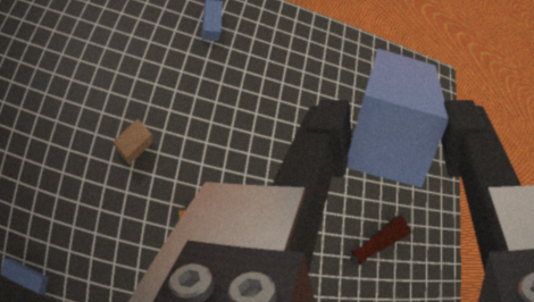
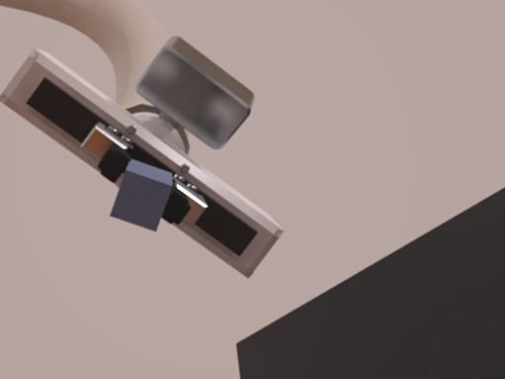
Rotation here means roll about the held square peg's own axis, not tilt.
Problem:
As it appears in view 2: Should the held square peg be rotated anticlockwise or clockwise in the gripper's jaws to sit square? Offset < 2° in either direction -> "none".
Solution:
Clockwise
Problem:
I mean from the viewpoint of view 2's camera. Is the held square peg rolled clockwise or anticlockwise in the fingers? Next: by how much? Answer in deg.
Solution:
Anticlockwise, 17°
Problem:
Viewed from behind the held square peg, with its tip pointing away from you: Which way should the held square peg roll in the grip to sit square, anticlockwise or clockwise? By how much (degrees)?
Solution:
Anticlockwise, 17°
